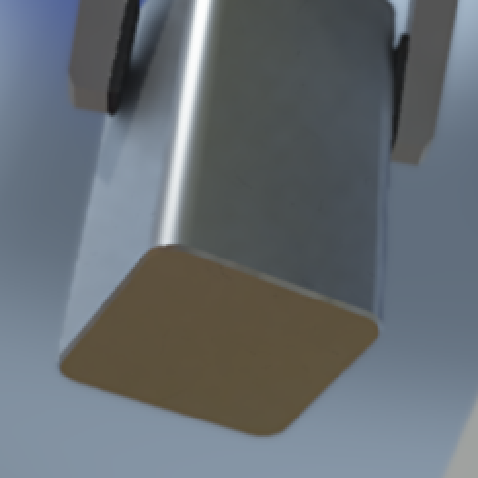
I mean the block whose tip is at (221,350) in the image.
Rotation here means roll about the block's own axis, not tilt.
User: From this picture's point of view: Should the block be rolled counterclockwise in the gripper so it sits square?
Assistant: yes
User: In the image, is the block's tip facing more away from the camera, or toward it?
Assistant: toward
